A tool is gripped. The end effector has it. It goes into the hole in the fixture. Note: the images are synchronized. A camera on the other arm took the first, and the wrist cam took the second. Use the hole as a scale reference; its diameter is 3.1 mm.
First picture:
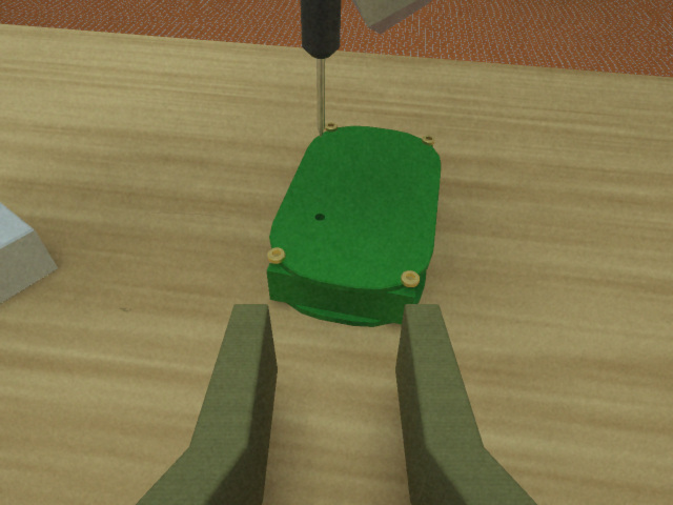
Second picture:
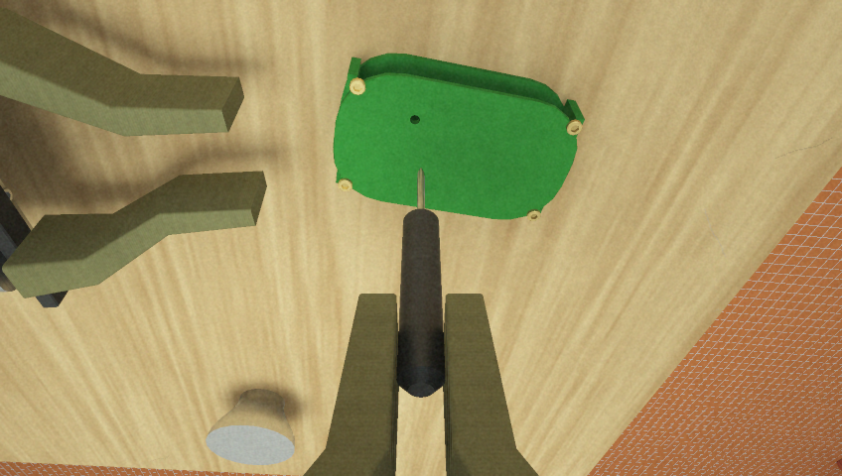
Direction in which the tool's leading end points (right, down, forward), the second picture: [0.00, -0.67, 0.74]
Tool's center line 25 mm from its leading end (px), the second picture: (421, 227)
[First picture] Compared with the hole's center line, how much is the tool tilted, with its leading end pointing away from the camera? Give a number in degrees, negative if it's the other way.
0
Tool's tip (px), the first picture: (321, 137)
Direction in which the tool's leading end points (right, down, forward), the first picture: [-0.02, 0.69, 0.72]
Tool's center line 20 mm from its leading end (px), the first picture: (320, 60)
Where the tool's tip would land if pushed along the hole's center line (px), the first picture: (320, 213)
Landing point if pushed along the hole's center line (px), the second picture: (420, 120)
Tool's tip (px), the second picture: (421, 167)
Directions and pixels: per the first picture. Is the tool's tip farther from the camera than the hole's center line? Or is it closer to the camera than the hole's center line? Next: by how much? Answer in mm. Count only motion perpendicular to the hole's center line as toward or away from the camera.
2 mm farther
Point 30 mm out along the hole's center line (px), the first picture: (319, 127)
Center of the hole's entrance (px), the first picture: (319, 217)
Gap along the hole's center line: 26 mm
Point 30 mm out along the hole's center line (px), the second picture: (414, 175)
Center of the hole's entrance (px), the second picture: (415, 119)
